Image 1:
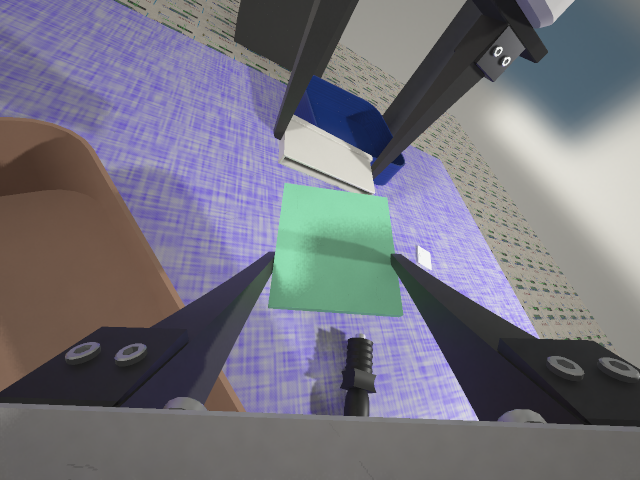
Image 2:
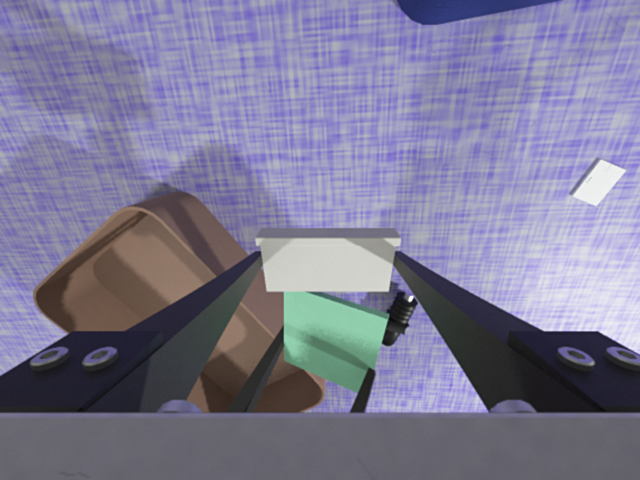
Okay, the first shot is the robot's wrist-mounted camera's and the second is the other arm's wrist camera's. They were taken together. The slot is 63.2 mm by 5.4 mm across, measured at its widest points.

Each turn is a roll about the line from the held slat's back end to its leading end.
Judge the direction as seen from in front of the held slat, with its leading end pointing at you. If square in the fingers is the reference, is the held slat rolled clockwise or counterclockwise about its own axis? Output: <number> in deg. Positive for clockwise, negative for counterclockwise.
-11
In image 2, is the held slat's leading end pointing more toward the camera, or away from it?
Toward
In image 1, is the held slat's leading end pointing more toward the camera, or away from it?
Away
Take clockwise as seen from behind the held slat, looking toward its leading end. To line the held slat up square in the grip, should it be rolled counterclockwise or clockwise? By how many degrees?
Counterclockwise, 11°
